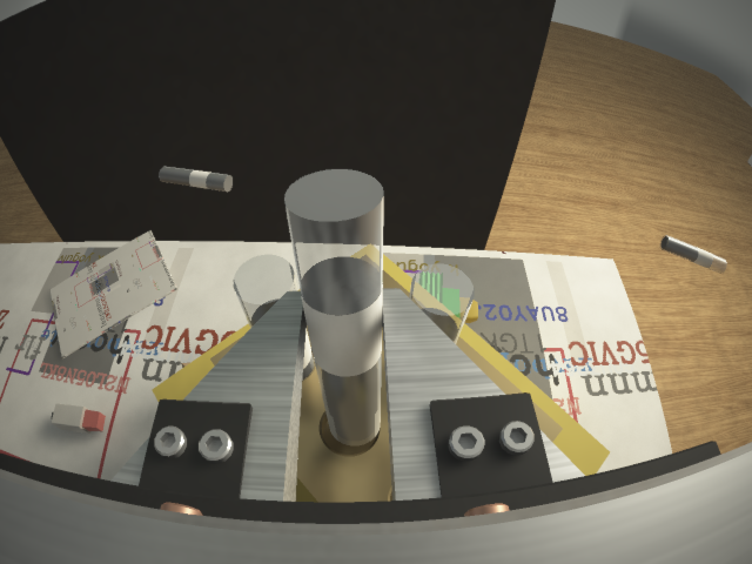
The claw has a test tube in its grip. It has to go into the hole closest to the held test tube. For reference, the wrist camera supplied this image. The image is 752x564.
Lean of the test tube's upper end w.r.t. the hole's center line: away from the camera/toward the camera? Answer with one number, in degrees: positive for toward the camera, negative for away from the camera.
-8.2
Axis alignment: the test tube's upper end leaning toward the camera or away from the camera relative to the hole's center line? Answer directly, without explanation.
Away
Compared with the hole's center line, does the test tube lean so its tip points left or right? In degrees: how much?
Right, 0.8 degrees
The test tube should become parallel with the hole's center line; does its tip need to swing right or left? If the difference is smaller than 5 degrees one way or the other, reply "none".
none
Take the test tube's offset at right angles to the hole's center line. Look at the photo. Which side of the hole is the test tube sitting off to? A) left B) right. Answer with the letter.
B
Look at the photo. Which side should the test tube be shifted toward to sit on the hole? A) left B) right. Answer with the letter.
A
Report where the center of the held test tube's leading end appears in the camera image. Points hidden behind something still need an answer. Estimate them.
x=354, y=424
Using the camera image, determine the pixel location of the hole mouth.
x=349, y=427
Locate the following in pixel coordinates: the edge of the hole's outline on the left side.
x=321, y=429
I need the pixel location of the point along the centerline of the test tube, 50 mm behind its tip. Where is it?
x=344, y=321
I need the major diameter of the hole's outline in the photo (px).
56 px
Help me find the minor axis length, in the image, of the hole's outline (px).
52 px
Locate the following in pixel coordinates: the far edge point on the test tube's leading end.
x=353, y=404
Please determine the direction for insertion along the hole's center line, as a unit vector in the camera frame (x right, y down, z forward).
[-0.03, 0.60, 0.80]
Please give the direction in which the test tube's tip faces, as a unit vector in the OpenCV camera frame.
[0.00, 0.70, 0.71]
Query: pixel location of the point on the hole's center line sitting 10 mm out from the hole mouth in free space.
x=348, y=417
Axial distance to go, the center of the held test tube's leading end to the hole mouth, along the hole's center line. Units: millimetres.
1.1 mm
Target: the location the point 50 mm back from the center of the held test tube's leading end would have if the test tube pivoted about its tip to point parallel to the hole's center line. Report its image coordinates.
x=350, y=349
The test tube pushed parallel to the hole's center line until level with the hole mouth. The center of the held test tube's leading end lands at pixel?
x=354, y=425
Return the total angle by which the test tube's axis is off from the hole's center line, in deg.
8.3 degrees
